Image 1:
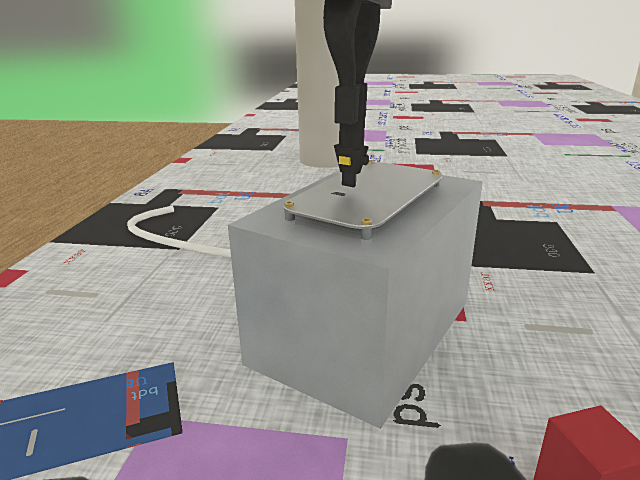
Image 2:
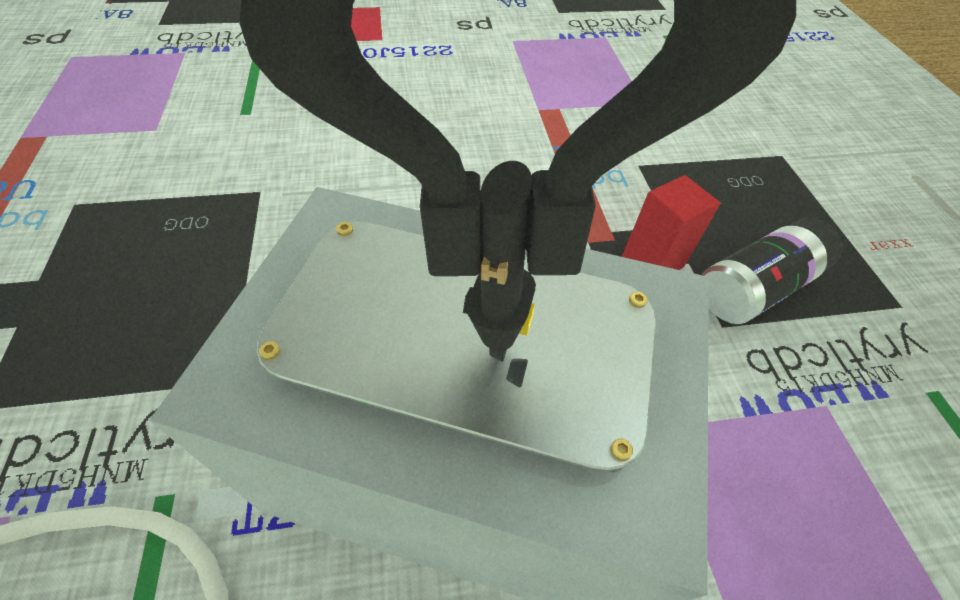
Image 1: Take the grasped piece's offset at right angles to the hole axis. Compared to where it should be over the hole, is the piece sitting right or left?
right

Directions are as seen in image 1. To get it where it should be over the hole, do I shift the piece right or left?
left

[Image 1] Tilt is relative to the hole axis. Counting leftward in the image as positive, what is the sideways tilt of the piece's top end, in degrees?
-2°

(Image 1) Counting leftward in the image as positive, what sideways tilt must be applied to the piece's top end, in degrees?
2°

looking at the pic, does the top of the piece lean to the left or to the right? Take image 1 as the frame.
right

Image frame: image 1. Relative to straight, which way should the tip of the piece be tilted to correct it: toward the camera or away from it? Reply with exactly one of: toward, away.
away

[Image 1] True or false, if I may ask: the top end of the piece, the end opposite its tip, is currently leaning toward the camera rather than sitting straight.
False

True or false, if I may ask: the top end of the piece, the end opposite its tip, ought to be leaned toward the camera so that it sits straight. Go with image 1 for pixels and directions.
True

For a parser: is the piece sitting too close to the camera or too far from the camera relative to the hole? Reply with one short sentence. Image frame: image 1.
It is too far from the camera.
